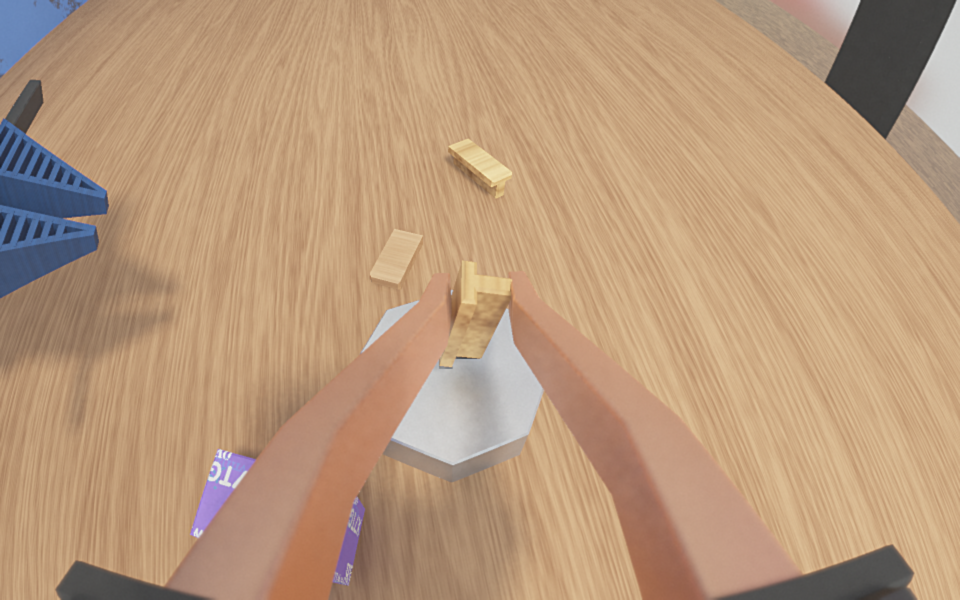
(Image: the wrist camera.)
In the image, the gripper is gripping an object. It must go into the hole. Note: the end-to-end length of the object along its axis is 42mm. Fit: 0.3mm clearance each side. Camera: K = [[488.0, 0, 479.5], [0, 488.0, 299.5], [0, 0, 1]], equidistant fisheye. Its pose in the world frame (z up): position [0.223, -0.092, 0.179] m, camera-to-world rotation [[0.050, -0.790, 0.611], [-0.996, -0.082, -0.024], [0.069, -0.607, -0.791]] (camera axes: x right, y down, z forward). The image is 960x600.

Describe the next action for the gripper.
Tilt the object's top 8.8 degrees left and 3.2 degrees away from the camera, pivoting on its tip. Move the object 5.5 mm away from the camera. Then slide it straight in.
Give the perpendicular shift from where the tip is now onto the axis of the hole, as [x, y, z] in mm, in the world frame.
[5.5, 0.3, 0.0]
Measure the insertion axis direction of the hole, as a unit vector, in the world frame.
[0.00, 0.00, -1.00]
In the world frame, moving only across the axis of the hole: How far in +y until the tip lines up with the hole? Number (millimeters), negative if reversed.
+0.3
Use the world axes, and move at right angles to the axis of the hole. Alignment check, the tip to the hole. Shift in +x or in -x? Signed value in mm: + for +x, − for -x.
+5.5
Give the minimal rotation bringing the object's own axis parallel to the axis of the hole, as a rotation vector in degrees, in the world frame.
[-9, 3, 0]
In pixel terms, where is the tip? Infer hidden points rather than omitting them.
(460, 350)
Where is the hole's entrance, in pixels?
(459, 351)
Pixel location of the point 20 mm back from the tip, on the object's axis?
(472, 321)
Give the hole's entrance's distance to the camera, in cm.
18.3 cm
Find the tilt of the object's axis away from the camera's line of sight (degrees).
29.6
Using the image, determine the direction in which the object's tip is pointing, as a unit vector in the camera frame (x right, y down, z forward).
[-0.22, 0.54, 0.81]
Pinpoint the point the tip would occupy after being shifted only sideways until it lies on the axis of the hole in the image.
(460, 337)
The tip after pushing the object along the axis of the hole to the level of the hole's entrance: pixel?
(459, 364)
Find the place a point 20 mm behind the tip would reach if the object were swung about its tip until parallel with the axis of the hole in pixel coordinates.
(462, 317)
